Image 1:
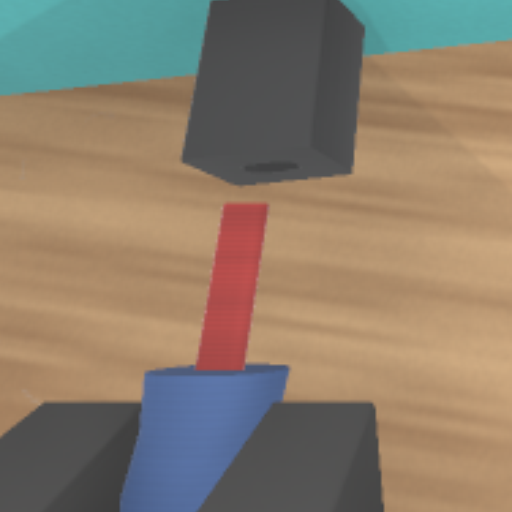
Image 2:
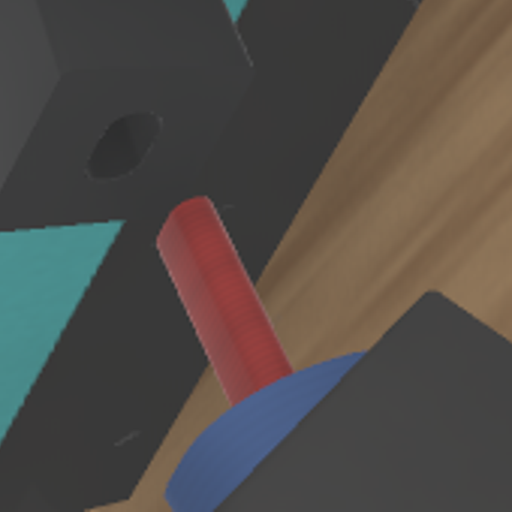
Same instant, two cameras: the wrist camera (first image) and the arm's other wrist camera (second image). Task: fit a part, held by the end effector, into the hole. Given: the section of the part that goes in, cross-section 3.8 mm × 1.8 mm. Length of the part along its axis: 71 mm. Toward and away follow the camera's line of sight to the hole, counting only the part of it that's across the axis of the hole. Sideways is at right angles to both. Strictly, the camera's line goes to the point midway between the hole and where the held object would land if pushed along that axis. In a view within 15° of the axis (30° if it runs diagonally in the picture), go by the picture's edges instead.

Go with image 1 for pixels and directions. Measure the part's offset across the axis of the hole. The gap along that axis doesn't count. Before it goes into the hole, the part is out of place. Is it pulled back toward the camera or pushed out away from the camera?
Pushed out

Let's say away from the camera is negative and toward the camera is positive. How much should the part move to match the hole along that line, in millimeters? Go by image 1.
+4.9 mm

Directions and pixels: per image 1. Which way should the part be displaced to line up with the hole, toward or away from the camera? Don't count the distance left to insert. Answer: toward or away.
toward

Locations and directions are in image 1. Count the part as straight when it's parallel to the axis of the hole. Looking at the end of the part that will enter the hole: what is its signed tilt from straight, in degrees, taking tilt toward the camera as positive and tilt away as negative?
9°

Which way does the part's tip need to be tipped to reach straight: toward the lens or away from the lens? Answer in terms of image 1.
Away from the lens, by 9°.

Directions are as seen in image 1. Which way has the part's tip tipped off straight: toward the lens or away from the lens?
Toward the lens, by 9°.

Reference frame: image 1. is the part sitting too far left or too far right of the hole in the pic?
too far left

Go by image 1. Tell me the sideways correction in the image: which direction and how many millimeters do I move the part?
Right, 1.4 mm

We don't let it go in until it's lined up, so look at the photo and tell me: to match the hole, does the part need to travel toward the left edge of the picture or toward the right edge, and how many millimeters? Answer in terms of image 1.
Toward the right edge, 1.4 mm
